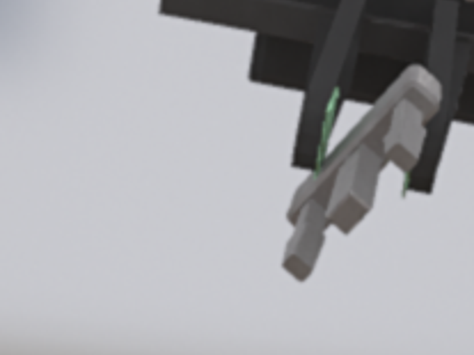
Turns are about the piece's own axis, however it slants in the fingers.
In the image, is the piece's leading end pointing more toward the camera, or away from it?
Toward

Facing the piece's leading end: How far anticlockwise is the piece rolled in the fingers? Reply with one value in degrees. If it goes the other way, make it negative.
-31
